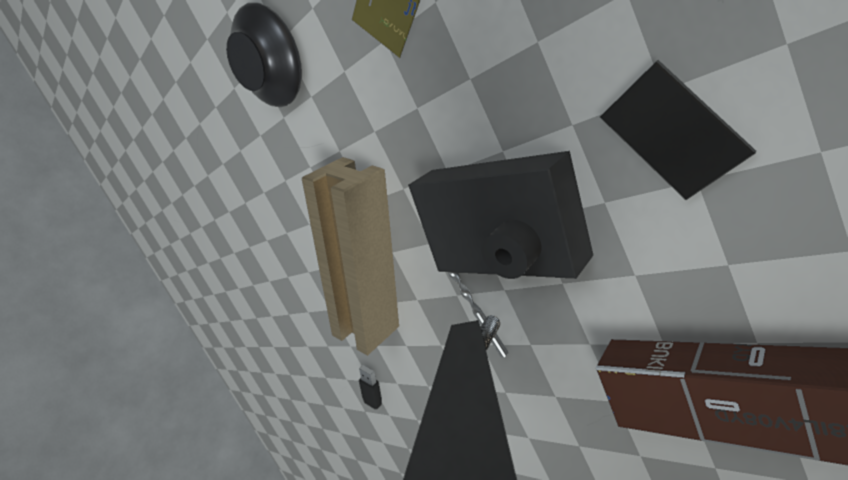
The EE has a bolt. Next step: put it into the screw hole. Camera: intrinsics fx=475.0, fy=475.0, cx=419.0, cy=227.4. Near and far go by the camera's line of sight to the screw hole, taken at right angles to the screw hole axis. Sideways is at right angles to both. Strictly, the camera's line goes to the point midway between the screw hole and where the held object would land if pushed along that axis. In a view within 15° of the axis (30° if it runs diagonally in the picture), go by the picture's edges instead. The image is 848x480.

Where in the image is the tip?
[492, 322]
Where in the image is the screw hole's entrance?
[503, 256]
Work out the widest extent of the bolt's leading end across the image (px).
16 px
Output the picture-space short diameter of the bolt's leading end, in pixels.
14 px
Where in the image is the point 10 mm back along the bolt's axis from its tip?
[485, 335]
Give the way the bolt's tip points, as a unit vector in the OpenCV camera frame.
[0.40, -0.29, 0.87]
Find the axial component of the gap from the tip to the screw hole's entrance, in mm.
24.6 mm
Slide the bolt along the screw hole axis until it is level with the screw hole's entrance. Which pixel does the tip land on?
[523, 286]
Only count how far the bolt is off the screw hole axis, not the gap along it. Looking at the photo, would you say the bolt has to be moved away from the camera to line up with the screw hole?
No
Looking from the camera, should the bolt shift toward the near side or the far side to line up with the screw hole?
Near side
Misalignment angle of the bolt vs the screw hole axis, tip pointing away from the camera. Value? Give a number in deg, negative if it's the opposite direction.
18
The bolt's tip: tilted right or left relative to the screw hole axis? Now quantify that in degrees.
left, 5 deg
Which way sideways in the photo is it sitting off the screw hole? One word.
right
